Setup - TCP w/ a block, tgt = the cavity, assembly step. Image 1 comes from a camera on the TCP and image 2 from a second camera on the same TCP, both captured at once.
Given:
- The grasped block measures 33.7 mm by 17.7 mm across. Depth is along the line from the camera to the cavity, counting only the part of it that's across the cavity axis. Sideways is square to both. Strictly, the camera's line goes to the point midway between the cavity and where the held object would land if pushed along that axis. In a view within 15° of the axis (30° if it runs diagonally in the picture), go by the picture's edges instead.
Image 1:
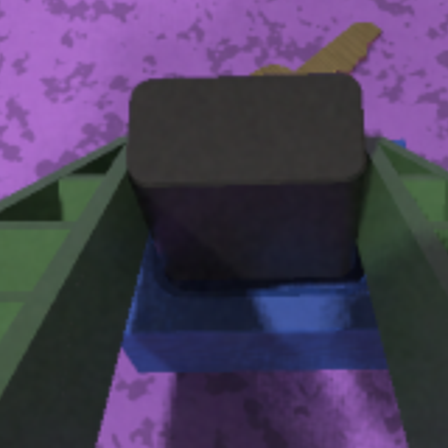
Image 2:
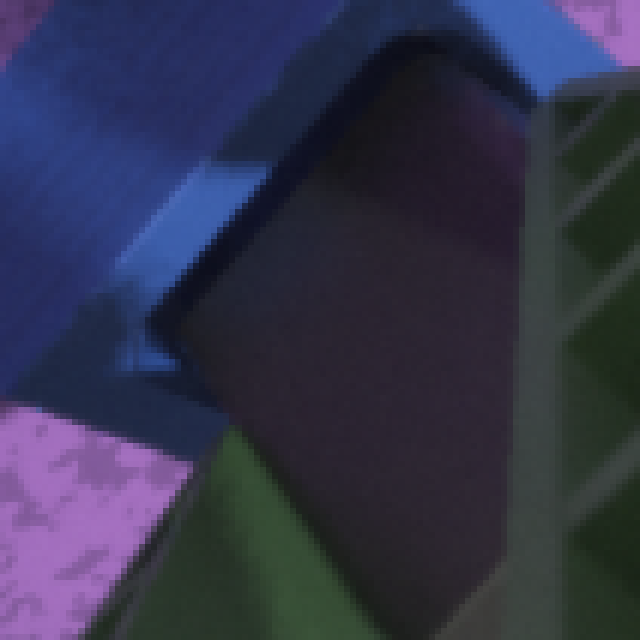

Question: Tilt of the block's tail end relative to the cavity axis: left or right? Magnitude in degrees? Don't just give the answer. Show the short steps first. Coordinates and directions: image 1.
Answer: Leading end at [258, 232]
30 mm back along its center line: [248, 156]
If it were straight, that would be at [248, 156]
The difference has a component of 0.4 px right
At about 6.66 px/mm, that's 0.4 / 6.66 = 0.1 mm
Its tail end leans asin(0.1 / 30) = 0° that way
Final answer: 0 degrees
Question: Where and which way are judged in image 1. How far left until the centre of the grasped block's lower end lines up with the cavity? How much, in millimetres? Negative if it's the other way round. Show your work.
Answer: Leading end at [258, 232], cavity at [264, 232]
Gap along the axis ≈ 0.2 mm
Pushed straight in, it lands at [258, 232]
Its miss has a component of 5.9 px left
Scale that way ≈ 5.62 px/mm
Offset = 5.9 / 5.62 = 1.0 mm
Final answer: -1.0
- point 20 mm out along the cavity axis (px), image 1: [258, 184]
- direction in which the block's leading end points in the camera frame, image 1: [0.06, 0.44, 0.90]
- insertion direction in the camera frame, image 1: [0.06, 0.44, 0.90]
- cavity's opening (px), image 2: [342, 234]
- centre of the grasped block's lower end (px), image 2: [351, 226]
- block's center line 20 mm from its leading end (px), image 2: [476, 374]
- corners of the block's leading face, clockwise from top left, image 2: [422, 44], [528, 119], [287, 388], [166, 338]
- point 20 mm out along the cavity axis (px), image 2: [467, 382]
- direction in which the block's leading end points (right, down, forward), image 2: [-0.53, -0.61, 0.58]
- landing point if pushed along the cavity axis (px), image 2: [350, 225]
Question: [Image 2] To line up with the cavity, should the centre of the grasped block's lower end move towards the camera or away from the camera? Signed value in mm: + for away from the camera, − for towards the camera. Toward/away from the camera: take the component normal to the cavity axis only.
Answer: 0.3
